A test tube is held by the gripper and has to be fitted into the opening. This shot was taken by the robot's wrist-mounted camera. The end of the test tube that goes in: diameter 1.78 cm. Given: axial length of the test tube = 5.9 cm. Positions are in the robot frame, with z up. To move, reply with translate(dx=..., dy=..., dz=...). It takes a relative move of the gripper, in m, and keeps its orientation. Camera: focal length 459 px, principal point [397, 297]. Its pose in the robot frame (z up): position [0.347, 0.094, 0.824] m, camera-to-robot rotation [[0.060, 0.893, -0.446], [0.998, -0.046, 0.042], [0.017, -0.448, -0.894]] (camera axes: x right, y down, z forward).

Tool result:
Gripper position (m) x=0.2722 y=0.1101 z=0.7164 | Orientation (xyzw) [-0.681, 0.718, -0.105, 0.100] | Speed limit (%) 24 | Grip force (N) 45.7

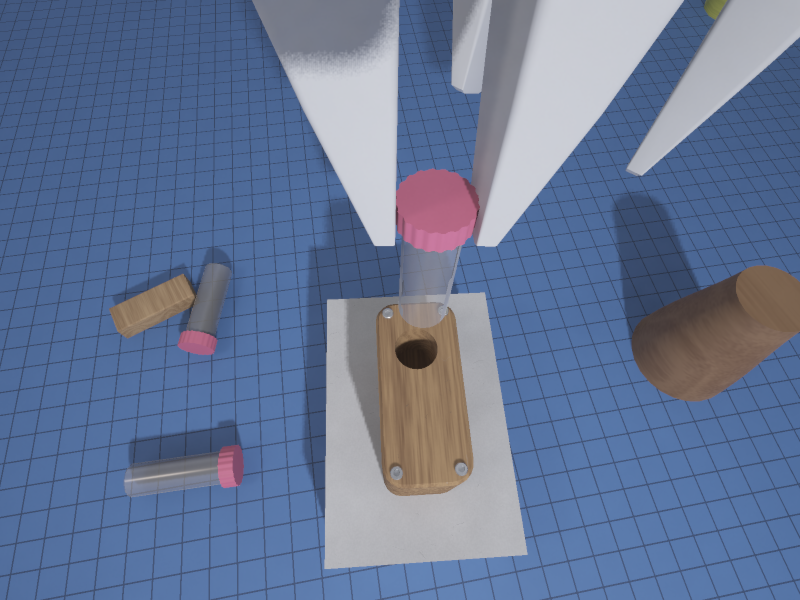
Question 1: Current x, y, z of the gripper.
x=0.2722 y=0.1101 z=0.7164
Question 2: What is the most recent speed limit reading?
24%
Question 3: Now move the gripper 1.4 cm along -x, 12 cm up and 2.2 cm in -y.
translate(dx=-0.0140, dy=-0.0220, dz=0.1200)
